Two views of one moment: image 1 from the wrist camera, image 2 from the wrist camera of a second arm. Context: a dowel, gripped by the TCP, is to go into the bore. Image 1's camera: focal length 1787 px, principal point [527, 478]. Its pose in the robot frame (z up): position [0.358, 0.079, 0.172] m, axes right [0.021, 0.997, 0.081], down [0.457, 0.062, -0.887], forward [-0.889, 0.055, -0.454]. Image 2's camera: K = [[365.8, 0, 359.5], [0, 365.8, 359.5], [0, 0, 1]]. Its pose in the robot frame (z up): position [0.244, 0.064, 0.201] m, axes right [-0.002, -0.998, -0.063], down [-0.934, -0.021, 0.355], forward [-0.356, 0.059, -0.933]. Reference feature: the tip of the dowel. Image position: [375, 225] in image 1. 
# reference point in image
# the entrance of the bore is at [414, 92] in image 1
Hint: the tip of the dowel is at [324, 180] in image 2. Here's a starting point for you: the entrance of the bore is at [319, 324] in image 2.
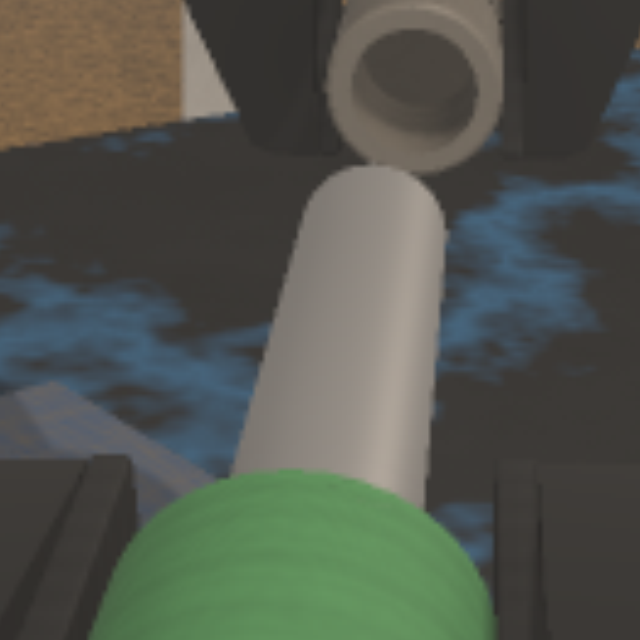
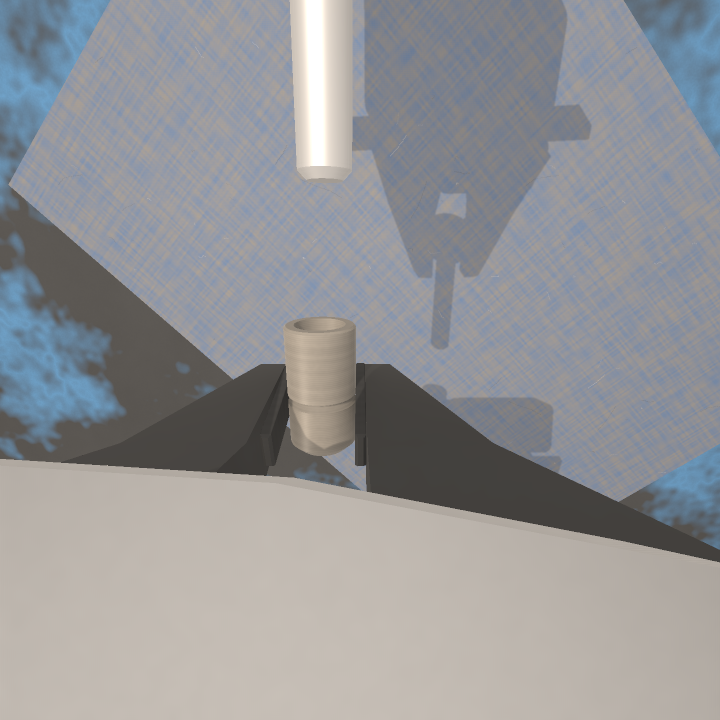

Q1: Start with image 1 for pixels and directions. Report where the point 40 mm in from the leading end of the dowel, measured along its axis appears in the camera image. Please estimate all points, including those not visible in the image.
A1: [316, 555]
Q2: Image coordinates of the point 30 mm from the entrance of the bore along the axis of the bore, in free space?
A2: [395, 237]
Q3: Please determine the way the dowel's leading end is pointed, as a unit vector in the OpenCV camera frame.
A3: [-0.01, -0.48, 0.87]
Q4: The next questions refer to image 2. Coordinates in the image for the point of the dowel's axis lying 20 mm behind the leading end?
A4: [321, 31]
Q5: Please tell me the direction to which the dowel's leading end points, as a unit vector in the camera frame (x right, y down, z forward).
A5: [-0.01, 0.95, 0.33]
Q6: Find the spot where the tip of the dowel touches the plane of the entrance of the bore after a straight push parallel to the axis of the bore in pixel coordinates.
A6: [328, 322]
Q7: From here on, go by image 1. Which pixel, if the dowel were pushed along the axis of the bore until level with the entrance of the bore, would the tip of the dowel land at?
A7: [393, 111]
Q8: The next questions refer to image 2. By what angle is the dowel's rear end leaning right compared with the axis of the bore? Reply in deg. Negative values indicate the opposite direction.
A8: 1
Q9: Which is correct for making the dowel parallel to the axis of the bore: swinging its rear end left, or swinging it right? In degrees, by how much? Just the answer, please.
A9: Left, 1°
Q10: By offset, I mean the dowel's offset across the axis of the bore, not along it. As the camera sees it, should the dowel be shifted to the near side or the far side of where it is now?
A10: the near side
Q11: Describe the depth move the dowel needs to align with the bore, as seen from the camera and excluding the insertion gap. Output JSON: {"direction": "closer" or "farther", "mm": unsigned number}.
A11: {"direction": "closer", "mm": 1}
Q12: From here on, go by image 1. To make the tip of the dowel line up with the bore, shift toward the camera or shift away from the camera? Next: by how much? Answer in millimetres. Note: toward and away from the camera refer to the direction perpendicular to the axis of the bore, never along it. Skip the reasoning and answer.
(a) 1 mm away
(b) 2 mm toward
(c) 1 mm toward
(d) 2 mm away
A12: b
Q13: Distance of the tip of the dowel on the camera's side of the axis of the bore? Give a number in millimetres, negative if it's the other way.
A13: -2
